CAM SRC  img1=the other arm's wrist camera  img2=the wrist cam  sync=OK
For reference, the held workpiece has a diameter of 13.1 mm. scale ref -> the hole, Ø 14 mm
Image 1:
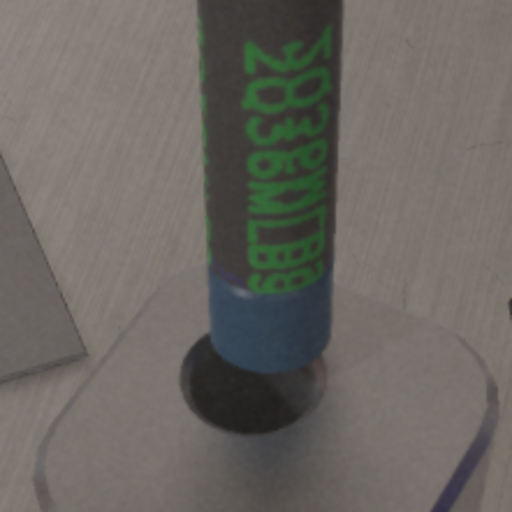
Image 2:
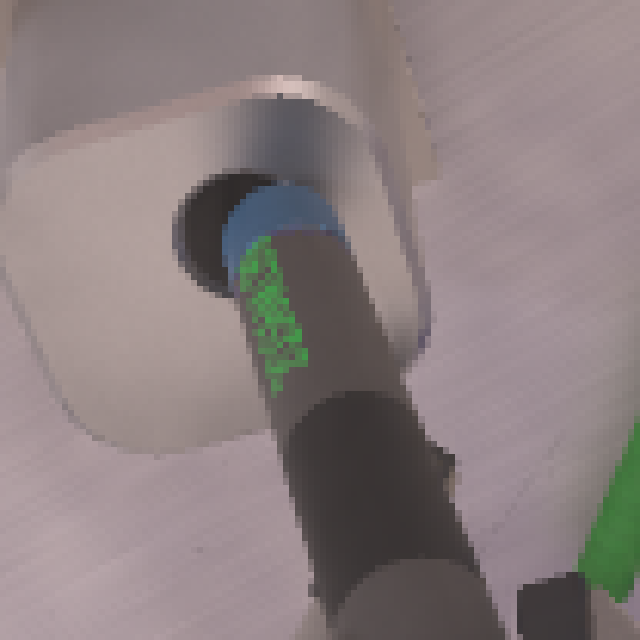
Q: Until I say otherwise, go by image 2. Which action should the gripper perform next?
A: Tilt the held workpiece's tail end 6.0° left and 5.8° to the far side, pivoting on its leading end. Move the held workpiece 3.8 mm left and 1.0 mm to the far side. Then push it straight in.
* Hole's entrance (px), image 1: (252, 376)
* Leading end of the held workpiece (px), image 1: (270, 337)
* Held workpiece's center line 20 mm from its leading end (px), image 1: (270, 189)
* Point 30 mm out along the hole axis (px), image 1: (250, 181)
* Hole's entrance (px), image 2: (246, 236)
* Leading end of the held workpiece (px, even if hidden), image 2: (281, 238)
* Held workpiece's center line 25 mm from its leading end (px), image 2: (316, 340)
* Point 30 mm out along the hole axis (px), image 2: (254, 389)
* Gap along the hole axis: 2.6 mm
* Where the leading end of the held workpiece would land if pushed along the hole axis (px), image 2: (280, 226)
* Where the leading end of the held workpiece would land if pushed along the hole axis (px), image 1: (270, 352)

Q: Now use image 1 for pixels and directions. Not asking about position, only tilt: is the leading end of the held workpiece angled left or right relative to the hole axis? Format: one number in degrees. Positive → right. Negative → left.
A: 0.0

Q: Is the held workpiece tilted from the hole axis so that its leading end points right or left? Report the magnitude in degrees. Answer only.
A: 0.0°

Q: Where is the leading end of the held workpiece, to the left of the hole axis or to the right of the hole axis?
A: Right
